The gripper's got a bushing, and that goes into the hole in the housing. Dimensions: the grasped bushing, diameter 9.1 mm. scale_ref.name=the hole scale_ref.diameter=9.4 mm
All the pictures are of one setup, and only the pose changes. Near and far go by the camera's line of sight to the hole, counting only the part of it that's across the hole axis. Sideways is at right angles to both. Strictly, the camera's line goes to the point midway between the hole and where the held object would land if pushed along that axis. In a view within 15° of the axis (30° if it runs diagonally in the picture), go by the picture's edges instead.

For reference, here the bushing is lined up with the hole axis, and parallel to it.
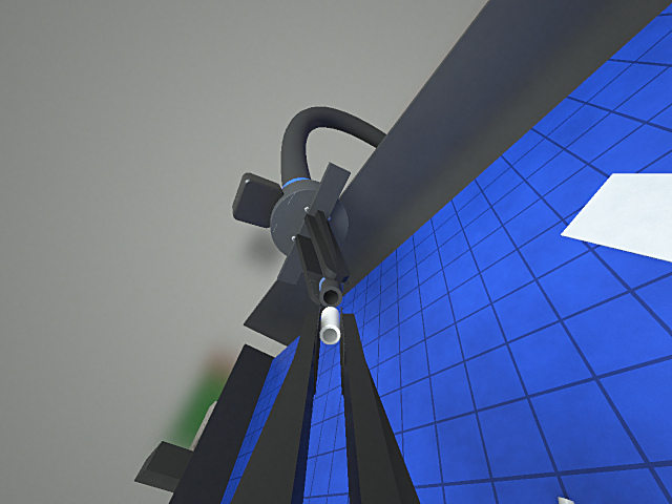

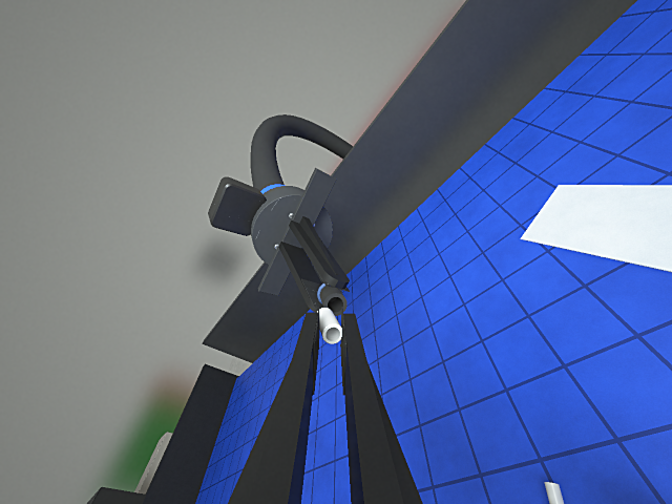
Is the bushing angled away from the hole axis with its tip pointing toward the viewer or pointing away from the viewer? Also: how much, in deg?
Toward, 1 degree
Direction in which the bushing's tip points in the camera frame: [-0.22, -0.12, 0.97]

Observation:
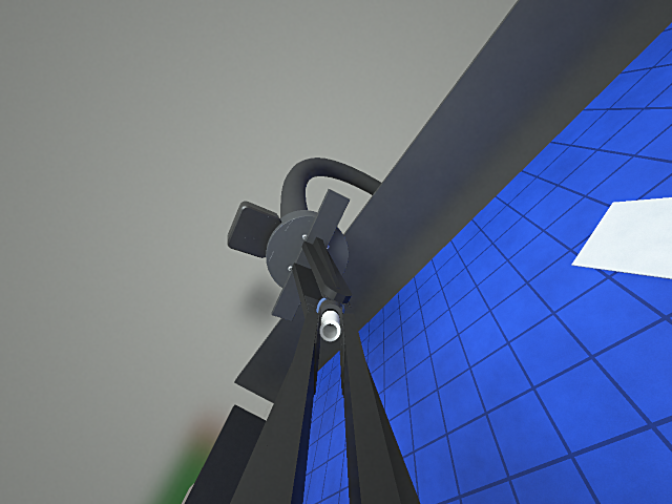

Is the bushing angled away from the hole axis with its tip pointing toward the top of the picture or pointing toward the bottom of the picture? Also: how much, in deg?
Up, 1 degree
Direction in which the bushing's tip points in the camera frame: [-0.01, 0.03, 1.00]

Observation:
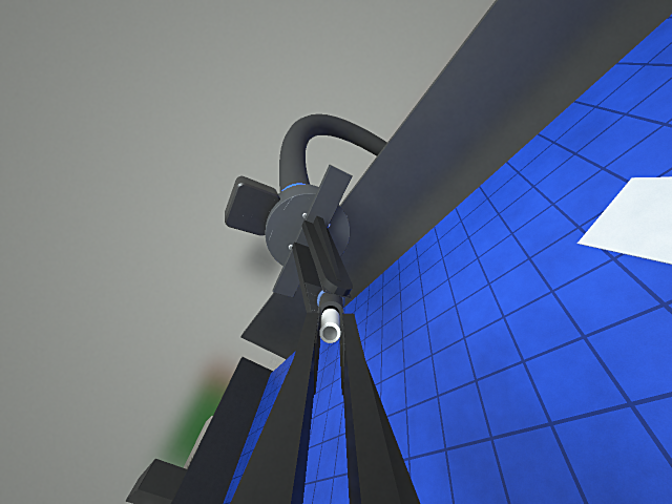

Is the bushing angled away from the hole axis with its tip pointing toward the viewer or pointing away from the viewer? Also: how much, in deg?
Away, 3 degrees
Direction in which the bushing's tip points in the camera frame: [-0.01, -0.07, 1.00]
